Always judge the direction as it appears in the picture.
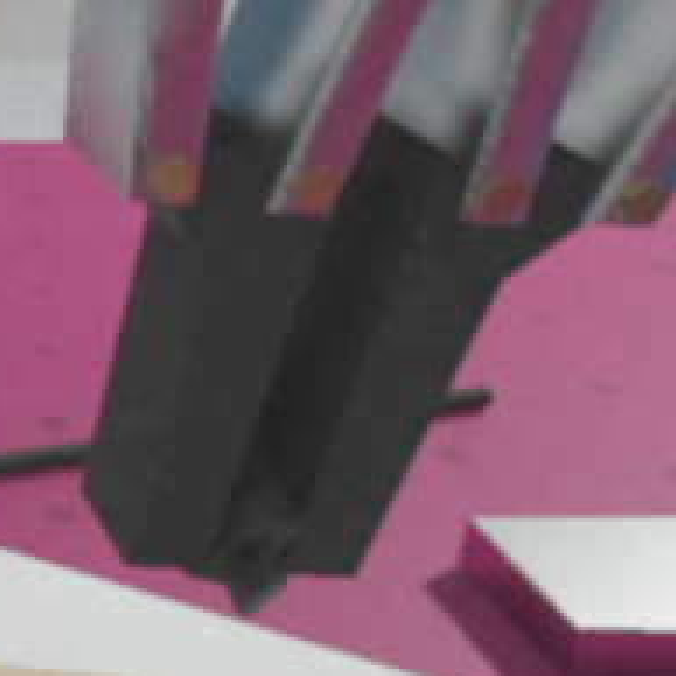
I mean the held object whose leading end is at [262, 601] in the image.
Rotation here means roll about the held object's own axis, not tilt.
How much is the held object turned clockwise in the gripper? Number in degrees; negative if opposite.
+14
